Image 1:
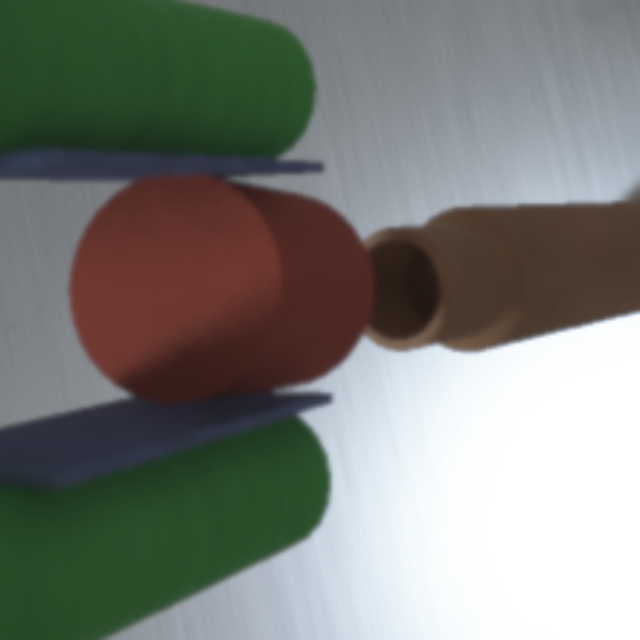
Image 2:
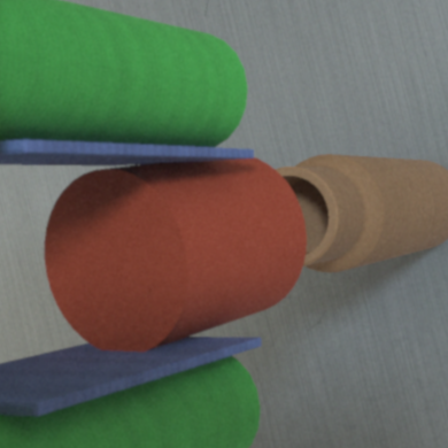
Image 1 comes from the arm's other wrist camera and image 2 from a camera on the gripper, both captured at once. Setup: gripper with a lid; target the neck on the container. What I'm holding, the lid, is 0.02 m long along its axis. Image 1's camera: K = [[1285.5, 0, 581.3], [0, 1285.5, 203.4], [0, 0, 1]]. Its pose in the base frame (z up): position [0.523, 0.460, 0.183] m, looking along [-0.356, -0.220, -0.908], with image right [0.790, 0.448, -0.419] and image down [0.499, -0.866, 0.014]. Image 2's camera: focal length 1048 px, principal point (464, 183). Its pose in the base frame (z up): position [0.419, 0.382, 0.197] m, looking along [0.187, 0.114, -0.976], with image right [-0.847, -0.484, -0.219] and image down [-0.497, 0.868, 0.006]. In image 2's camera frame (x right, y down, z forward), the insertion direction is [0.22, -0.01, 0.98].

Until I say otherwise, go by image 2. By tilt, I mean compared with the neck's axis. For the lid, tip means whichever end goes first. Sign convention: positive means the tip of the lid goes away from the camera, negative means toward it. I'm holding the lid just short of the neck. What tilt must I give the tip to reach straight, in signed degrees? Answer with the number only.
13
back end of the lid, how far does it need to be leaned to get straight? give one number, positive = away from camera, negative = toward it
-13°
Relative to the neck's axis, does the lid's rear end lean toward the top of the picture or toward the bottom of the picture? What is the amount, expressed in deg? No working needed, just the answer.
4° down
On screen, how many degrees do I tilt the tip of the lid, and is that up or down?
4°, down
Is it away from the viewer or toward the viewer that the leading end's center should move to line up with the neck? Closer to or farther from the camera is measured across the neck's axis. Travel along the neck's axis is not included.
away
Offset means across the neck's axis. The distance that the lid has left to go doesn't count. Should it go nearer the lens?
No
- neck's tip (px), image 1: (396, 289)
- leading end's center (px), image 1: (283, 289)
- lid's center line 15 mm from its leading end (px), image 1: (205, 287)
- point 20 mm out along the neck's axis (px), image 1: (278, 305)
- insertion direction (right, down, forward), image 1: [0.42, -0.01, 0.91]
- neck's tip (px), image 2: (289, 217)
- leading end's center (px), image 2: (240, 233)
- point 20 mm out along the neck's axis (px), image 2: (222, 223)
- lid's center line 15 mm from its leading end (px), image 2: (150, 254)
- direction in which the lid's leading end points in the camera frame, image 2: [0.43, -0.10, 0.90]
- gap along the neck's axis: 17.7 mm
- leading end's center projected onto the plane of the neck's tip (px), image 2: (297, 226)
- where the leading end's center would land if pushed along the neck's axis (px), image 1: (386, 277)
